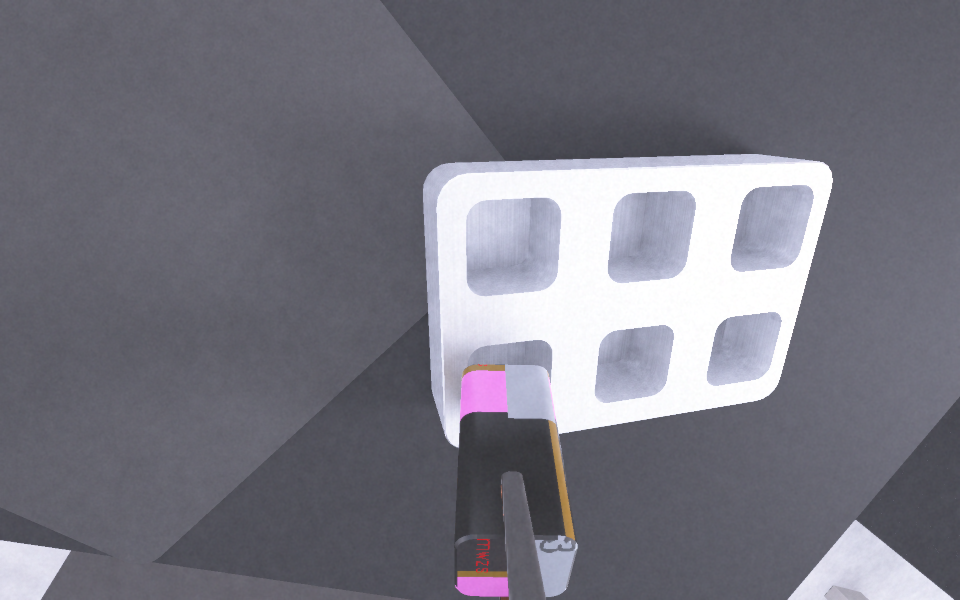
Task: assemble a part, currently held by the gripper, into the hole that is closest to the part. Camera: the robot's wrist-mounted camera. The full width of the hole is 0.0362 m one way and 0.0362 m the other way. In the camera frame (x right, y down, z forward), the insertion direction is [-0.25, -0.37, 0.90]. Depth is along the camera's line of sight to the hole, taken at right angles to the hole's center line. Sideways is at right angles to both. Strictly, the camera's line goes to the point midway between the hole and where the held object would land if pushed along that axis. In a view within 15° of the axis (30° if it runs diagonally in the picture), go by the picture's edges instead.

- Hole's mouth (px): [510, 381]
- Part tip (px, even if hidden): [503, 394]
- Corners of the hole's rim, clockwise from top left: [467, 348], [553, 337], [549, 412], [468, 424]
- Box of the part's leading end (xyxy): [463, 364, 548, 422]
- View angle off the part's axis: 46°
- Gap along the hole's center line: 10.7 mm
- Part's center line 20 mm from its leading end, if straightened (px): [520, 425]
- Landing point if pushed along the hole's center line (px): [496, 380]
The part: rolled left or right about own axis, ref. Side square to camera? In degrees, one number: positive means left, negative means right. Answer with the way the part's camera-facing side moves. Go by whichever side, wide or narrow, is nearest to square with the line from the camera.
-5
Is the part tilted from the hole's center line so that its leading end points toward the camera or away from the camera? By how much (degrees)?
5° toward
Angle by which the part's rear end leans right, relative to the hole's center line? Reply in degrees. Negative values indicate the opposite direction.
-18
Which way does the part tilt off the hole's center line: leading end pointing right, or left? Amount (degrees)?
18° right
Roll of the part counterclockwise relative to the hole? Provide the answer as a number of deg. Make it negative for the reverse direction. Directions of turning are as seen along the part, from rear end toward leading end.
0
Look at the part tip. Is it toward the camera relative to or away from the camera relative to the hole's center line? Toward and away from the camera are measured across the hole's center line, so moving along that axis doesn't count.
Toward
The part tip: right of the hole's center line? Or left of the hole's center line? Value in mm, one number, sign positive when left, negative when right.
4.8
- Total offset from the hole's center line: 6.3 mm
